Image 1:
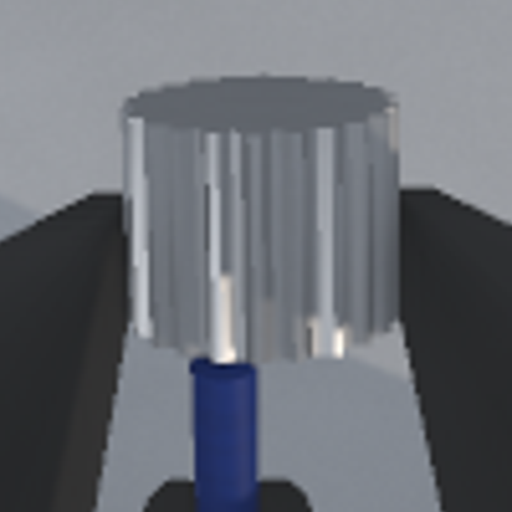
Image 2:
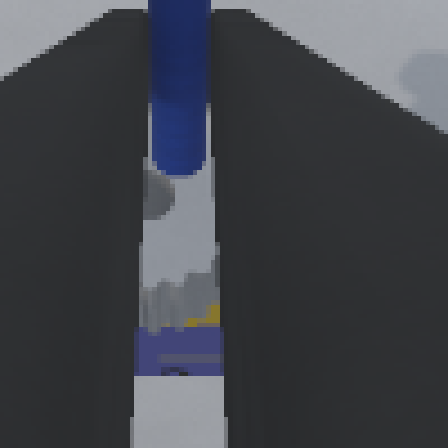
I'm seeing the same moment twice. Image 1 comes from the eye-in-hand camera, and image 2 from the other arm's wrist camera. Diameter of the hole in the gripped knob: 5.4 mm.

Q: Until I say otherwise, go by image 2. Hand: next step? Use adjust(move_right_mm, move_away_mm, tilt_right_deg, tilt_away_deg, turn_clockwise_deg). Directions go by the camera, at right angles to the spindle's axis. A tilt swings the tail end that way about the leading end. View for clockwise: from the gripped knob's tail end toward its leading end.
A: adjust(3.1, 1.2, -1, -11, 0)
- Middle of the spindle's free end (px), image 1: [223, 354]
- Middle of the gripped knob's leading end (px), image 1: [263, 314]
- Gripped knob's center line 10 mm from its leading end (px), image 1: [261, 185]
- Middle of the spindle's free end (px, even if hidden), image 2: [179, 160]
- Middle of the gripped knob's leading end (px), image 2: [147, 195]
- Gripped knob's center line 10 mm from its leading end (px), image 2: [150, 229]
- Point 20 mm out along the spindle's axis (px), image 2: [179, 261]
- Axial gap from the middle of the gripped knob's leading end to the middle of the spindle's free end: 4.3 mm
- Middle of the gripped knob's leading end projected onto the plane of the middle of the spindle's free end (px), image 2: [146, 171]
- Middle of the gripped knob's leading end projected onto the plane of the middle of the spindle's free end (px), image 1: [264, 363]

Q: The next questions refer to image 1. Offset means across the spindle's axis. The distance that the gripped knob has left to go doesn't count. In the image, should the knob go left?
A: Yes

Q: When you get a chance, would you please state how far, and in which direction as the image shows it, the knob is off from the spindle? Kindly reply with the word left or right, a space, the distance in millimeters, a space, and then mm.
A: right 3.0 mm

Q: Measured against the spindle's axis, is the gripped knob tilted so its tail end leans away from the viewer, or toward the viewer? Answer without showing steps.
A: Away

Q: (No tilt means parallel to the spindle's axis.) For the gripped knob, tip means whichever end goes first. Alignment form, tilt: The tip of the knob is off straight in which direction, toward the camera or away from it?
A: The tip is off straight by 11° toward the camera.
